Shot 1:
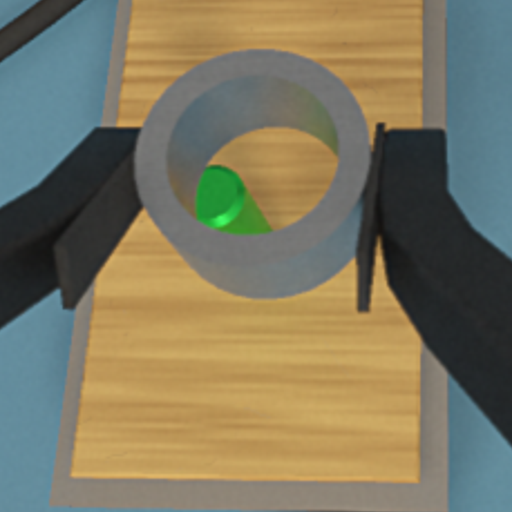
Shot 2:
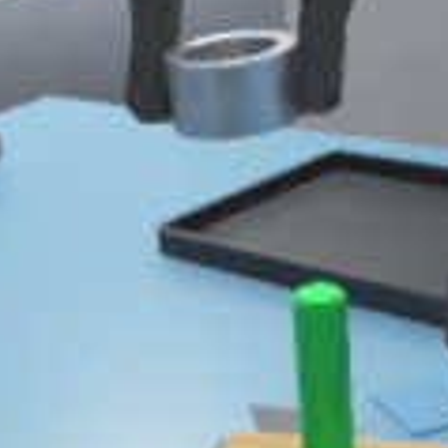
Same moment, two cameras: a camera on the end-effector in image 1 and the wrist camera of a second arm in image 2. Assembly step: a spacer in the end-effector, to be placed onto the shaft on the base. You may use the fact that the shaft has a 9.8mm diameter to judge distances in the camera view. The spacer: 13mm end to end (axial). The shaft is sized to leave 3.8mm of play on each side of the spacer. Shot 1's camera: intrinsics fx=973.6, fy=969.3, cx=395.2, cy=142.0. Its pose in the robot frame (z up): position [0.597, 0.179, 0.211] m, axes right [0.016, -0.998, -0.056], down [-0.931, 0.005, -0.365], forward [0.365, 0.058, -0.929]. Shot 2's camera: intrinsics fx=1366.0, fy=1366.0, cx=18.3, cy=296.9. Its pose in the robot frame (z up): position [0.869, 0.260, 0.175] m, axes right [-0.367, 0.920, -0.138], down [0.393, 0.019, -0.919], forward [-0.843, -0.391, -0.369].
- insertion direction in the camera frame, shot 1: [0.06, 0.37, 0.93]
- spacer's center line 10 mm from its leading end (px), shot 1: x=257, y=164
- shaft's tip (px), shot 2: x=318, y=292

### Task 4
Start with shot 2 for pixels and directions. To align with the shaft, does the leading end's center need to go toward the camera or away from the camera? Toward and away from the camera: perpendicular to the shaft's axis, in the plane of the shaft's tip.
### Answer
toward

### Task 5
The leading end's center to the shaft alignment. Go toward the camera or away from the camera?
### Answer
toward
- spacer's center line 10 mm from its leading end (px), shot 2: x=231, y=67
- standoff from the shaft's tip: 30 mm
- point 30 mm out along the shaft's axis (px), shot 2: x=308, y=132
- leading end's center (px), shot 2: x=237, y=120
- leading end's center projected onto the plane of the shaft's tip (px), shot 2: x=249, y=270
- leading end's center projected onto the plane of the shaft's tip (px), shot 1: x=308, y=262
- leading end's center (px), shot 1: x=272, y=197
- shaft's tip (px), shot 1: x=210, y=193
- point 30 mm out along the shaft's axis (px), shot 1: x=150, y=112

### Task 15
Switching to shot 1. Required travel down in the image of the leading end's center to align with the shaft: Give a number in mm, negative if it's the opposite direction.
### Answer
-11

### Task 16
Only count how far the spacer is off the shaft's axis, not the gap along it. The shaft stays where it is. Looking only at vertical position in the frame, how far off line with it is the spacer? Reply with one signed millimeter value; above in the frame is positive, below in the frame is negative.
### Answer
-11 mm
